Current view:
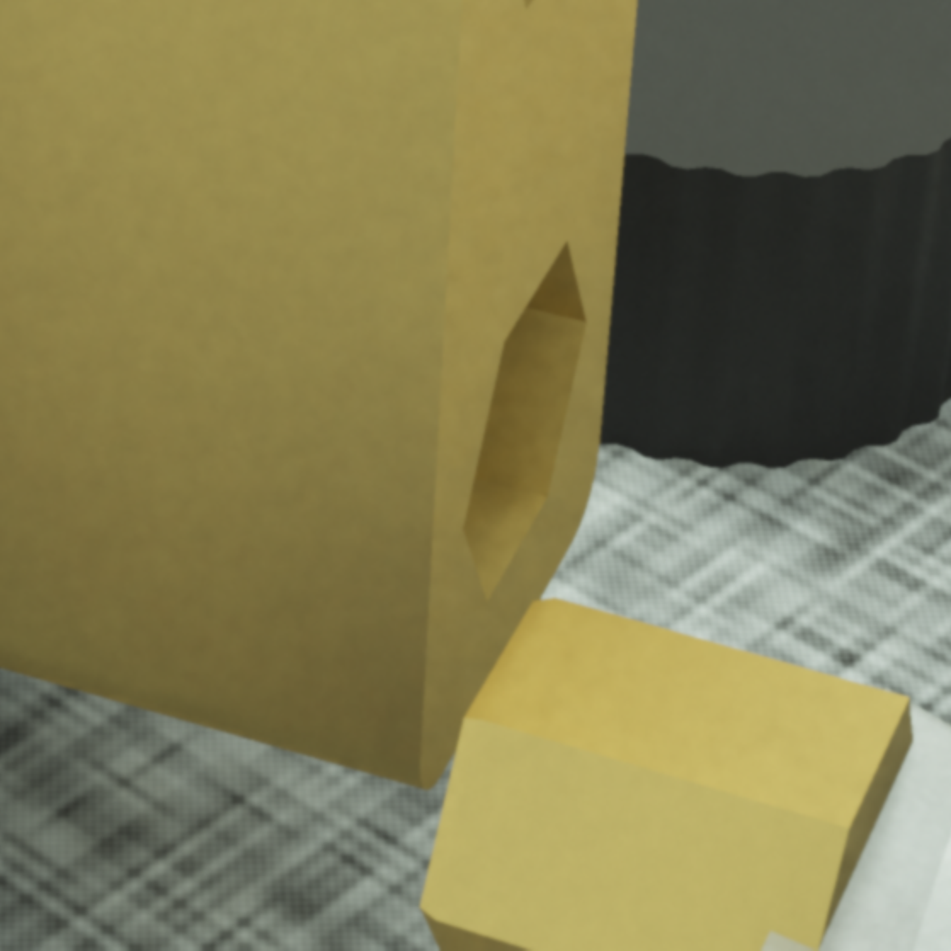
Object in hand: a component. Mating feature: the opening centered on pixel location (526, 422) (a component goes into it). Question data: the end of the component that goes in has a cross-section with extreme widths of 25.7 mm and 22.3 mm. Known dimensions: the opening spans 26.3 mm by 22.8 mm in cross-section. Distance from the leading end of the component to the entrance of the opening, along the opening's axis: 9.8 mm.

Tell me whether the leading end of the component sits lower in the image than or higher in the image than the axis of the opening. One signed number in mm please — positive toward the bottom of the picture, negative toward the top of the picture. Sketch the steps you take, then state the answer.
Tip at (489, 785), opening at (526, 422)
Gap along the axis ≈ 9.8 mm
Pushed straight in, it lands at (346, 744)
Its miss has a component of 357.2 px toward the bottom of the picture
Scale that way ≈ 14.84 px/mm
Offset = 357.2 / 14.84 = 24.1 mm
Final answer: 24.1
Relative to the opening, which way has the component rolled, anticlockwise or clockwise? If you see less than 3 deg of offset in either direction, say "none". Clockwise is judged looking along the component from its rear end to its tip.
none
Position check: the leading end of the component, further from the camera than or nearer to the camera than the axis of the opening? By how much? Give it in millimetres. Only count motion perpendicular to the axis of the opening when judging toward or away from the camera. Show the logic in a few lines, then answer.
Tip at (489, 785), opening at (526, 422)
Gap along the axis ≈ 9.8 mm
Pushed straight in, it lands at (346, 744)
Its miss has a component of 91.1 px nearer to the camera
Scale that way ≈ 3.6 px/mm
Offset = 91.1 / 3.6 = 25.3 mm
Final answer: 25.3 mm nearer
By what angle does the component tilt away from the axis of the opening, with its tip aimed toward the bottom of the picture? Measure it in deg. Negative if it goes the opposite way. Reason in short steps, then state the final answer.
Tip at (489, 785)
20 mm back along its center line: (792, 876)
If it were straight, that would be at (794, 871)
The difference has a component of 4.5 px toward the bottom of the picture
At about 16.13 px/mm, that's 4.5 / 16.13 = 0.3 mm
Its rear end leans asin(0.3 / 20) = 1° that way, so its tip points toward the top of the picture
Final answer: -1
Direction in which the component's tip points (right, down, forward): [-0.91, -0.26, 0.33]
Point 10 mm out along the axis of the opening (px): (663, 456)
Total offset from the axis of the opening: 34.9 mm
